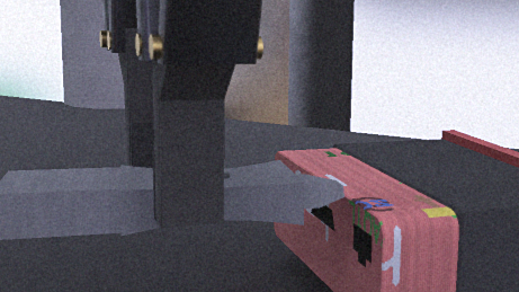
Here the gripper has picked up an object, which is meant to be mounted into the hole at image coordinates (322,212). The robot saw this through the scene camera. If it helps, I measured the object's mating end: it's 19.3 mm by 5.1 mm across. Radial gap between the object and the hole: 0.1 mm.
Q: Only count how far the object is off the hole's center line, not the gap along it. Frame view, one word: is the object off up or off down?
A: up
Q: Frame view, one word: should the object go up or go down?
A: down
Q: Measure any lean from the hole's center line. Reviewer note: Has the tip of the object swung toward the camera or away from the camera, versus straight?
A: The tip has swung 7° toward the camera.
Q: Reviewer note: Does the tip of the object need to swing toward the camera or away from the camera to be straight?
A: The tip needs to swing 7° away from the camera.
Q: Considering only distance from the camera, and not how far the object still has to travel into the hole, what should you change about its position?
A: Move it farther from the camera
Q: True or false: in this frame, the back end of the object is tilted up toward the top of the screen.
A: True
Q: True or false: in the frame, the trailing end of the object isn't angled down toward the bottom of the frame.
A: True
